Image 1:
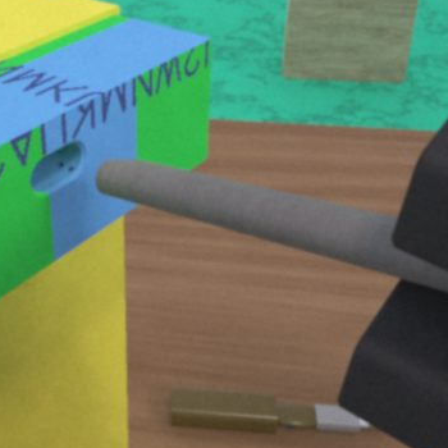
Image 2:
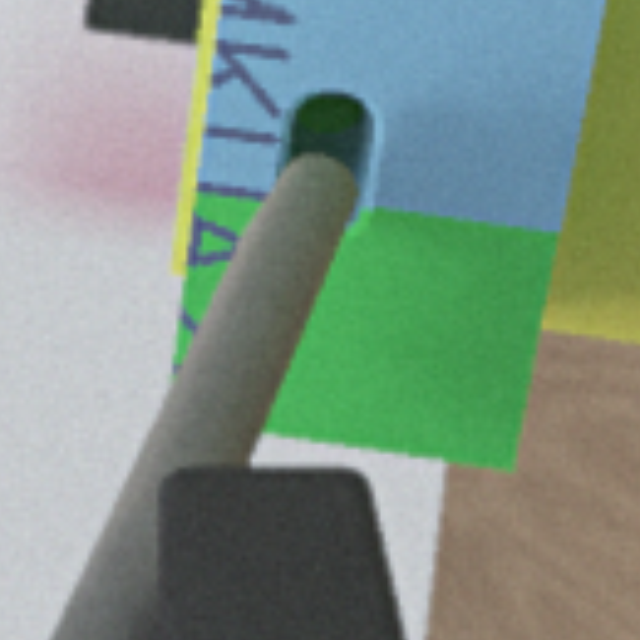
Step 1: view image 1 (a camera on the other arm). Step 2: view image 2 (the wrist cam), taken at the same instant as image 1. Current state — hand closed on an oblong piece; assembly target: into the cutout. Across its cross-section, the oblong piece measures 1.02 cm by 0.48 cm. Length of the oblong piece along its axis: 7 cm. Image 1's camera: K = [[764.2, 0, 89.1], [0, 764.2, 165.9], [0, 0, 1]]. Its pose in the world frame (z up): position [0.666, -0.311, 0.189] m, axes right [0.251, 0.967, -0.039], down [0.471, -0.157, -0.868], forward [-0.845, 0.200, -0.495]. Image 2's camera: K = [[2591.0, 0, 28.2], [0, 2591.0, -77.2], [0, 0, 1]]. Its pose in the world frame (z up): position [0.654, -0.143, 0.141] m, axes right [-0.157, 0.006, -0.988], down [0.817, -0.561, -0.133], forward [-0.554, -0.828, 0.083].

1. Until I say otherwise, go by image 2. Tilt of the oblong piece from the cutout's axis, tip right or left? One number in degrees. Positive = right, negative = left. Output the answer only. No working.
+11
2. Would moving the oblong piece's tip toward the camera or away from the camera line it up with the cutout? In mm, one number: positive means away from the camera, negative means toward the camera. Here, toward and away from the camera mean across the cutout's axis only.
+1.7
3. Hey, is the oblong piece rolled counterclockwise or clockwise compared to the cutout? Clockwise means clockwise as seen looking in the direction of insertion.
clockwise
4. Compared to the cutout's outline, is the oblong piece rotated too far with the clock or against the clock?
with
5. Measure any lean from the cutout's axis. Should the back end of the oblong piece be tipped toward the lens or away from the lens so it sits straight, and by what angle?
Toward the lens, 3°
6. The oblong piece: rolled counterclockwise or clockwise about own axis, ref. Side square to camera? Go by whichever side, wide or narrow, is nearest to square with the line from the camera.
clockwise
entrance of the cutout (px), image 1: (59, 168)
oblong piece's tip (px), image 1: (122, 176)
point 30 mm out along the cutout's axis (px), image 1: (235, 243)
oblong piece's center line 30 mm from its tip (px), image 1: (314, 225)
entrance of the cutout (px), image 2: (327, 167)
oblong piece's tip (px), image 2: (298, 220)
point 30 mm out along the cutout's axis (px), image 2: (316, 418)
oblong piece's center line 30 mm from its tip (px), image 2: (168, 513)
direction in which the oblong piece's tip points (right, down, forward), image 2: [0.31, -0.41, 0.86]
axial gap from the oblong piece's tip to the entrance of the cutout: 10.6 mm
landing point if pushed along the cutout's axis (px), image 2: (303, 142)
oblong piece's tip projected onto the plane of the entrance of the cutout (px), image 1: (66, 153)
